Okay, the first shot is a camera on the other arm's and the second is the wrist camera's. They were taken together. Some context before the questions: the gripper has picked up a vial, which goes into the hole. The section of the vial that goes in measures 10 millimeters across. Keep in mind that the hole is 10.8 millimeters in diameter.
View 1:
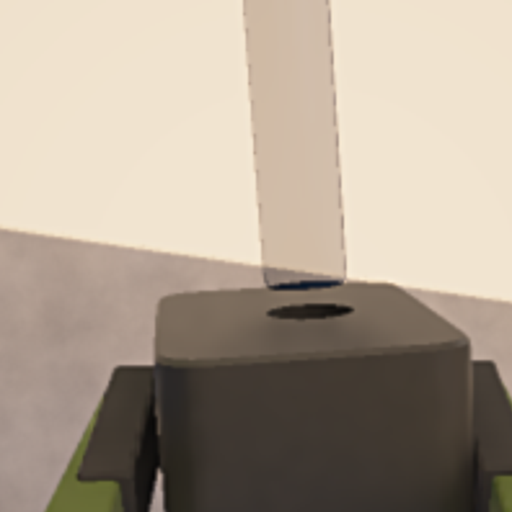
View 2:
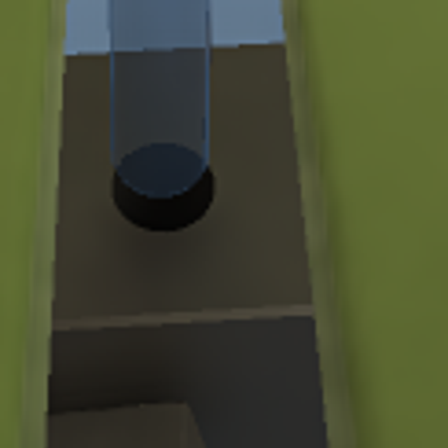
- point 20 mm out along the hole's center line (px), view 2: [158, 39]
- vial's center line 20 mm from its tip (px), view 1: [294, 117]
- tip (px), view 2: [159, 159]
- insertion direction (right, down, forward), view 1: [0.04, 0.98, 0.17]
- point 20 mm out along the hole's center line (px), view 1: [303, 144]
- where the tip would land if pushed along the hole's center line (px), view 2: [160, 182]
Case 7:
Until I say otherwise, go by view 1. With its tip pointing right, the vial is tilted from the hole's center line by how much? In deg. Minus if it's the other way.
1.4
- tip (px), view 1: [305, 285]
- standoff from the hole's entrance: 3 mm
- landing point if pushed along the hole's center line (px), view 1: [306, 311]
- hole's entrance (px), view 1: [310, 311]
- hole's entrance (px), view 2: [163, 186]
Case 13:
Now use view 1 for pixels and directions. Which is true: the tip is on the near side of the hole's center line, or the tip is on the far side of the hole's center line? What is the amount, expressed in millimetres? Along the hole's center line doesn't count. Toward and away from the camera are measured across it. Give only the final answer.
0 mm
